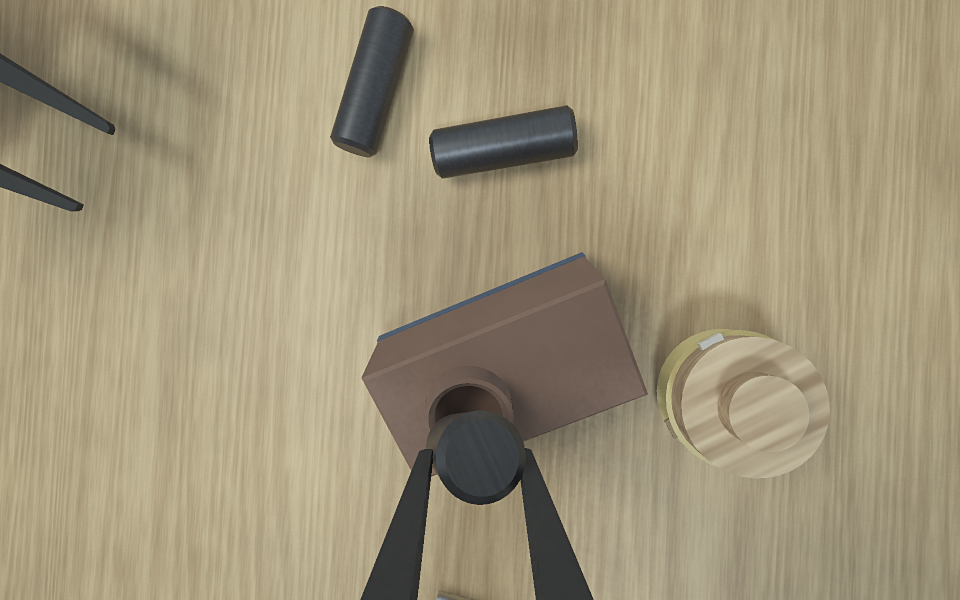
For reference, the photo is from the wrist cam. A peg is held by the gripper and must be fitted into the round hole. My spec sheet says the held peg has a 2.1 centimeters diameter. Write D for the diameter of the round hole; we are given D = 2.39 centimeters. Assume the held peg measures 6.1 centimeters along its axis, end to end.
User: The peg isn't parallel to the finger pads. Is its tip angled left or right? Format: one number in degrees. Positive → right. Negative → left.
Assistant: -7
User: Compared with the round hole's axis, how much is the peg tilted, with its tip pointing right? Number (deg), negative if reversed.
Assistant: -6
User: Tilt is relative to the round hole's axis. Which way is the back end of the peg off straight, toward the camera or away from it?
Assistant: Toward the camera, by 30°.
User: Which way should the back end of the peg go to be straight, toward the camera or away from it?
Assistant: Away from the camera, by 30°.
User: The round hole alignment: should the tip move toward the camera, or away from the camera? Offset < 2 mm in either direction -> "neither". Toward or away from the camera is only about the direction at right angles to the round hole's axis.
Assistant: toward
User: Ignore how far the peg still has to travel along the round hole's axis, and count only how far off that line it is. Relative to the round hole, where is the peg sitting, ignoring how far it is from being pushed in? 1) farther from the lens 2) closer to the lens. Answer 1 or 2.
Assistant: 1
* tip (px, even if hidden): [457, 445]
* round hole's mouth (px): [468, 419]
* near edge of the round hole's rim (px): [469, 388]
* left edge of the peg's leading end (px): [431, 445]
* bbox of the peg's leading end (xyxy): [431, 419, 482, 471]
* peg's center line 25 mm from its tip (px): [465, 449]
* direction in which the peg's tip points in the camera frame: [-0.13, 0.22, 0.97]
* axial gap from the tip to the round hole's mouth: 0.72 cm
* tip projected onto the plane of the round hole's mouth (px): [457, 434]
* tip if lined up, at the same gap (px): [468, 430]
